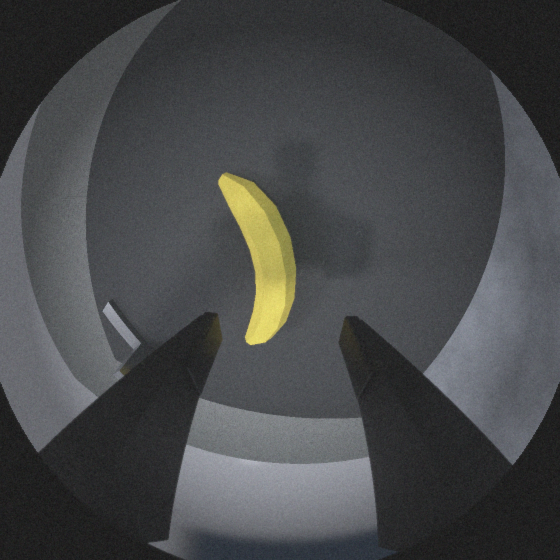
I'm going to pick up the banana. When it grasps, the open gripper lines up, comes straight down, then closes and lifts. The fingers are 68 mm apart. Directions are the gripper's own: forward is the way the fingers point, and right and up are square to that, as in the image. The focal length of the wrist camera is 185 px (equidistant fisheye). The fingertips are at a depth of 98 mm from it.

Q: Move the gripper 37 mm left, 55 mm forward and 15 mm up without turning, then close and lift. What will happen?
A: A finger hits the banana on the way in.

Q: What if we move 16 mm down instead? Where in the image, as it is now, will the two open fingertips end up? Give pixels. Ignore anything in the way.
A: [224, 347] and [335, 350]

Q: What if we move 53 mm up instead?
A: [208, 230] and [358, 234]

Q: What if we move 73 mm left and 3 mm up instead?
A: [129, 311] and [212, 322]
